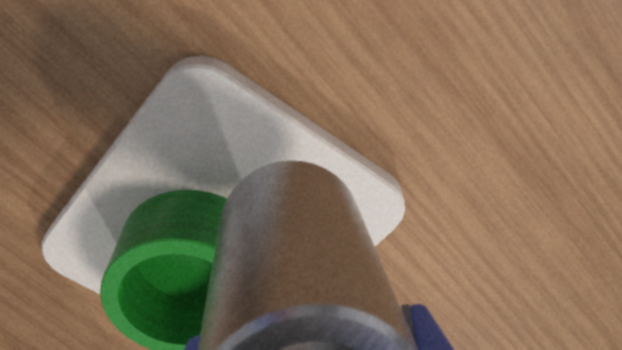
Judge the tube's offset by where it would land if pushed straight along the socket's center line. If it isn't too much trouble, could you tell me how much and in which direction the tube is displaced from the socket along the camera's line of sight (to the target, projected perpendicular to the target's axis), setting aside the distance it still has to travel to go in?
33.8 mm toward the camera
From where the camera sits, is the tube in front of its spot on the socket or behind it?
in front
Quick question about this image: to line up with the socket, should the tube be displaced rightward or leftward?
It should be displaced leftward.
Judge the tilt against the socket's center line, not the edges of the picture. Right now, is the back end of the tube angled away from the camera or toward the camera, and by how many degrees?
Toward the camera, 18 degrees
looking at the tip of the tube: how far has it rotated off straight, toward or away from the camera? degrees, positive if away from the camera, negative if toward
+18°
